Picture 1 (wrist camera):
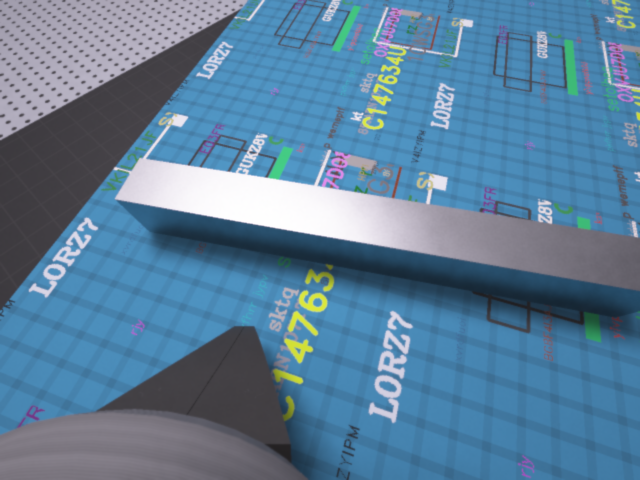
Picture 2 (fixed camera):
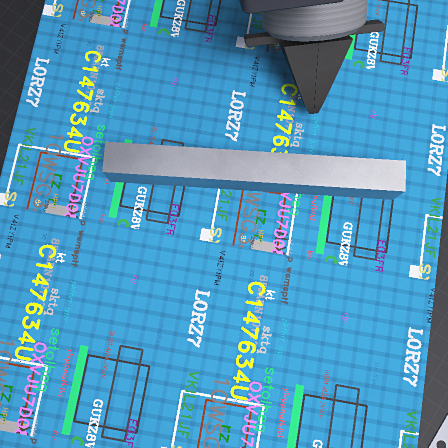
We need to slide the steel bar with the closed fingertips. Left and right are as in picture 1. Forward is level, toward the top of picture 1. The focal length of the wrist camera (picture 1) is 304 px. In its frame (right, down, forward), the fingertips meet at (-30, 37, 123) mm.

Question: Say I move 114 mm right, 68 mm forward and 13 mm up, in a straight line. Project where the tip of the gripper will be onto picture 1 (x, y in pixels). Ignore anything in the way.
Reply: (499, 174)

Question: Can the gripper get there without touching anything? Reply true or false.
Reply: false
